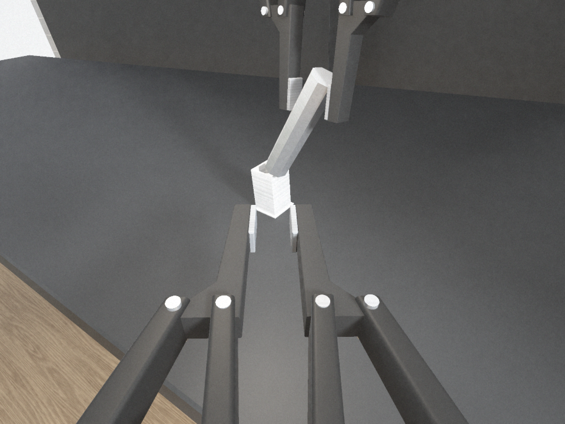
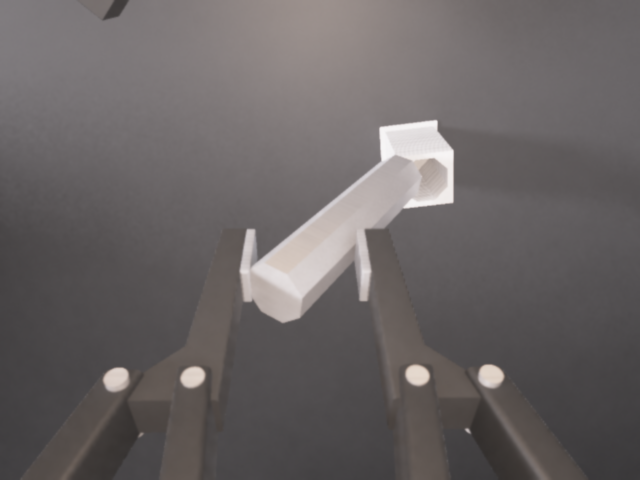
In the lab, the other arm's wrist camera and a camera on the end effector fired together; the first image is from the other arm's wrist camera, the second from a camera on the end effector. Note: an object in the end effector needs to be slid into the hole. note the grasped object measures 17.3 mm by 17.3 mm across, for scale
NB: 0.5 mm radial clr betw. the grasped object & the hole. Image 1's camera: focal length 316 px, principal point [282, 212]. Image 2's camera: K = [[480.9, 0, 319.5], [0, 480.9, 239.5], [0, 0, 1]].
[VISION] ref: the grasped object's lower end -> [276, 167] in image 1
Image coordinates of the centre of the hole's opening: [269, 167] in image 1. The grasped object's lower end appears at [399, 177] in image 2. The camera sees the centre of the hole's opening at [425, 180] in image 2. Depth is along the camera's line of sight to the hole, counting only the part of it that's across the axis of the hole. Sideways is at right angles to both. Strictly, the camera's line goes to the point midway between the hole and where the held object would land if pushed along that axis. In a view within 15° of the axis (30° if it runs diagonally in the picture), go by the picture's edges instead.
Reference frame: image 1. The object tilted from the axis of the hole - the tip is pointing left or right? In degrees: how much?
left, 23 degrees
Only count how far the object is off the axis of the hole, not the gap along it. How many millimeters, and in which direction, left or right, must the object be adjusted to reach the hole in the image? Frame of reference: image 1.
5.0 mm, left
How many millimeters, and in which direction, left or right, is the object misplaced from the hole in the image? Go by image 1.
5.0 mm, right
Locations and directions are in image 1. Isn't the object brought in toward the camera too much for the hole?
Yes
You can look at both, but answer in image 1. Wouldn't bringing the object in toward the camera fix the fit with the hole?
No
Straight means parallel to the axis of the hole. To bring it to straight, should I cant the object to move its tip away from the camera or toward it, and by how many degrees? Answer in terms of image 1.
Tip toward the camera, 22°
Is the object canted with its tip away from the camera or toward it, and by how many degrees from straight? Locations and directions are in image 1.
Tip away from the camera, 22°
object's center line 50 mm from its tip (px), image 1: [301, 120]
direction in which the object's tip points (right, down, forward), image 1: [-0.36, 0.52, 0.78]
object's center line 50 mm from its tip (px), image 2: [336, 235]
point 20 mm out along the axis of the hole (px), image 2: [436, 199]
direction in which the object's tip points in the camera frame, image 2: [0.51, -0.46, 0.72]
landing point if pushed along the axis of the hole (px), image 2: [397, 172]
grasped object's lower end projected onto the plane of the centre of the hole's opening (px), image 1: [276, 173]
